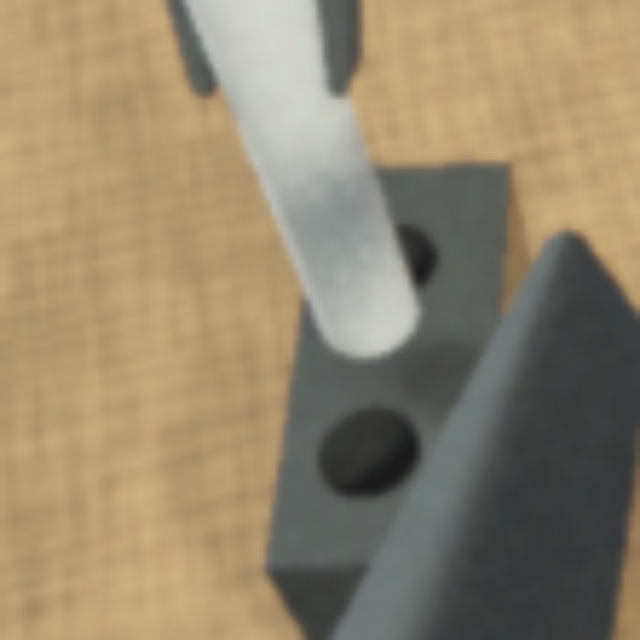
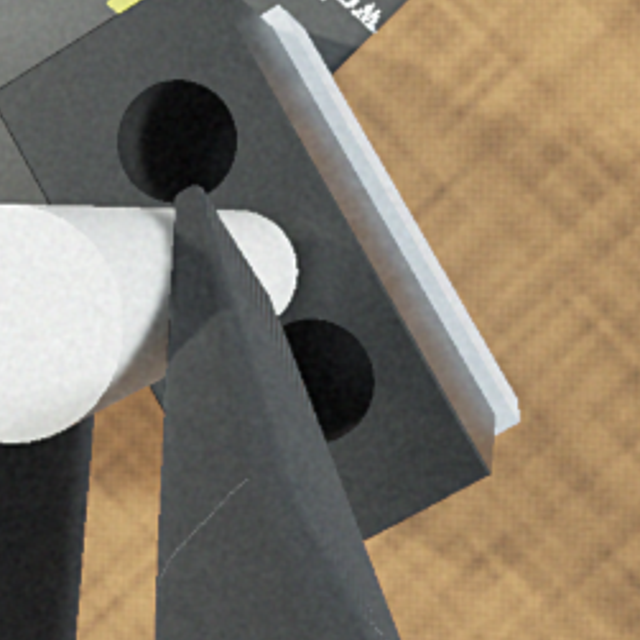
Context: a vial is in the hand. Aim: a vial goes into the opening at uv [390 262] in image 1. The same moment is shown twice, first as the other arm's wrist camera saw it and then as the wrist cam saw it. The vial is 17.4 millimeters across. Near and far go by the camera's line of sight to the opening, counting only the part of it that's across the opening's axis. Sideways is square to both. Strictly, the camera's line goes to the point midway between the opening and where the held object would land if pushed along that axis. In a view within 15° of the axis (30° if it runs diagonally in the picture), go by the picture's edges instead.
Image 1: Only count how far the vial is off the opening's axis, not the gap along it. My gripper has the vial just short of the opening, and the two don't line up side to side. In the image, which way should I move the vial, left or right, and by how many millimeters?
Right, 6.7 mm

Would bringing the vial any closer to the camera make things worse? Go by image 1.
Yes
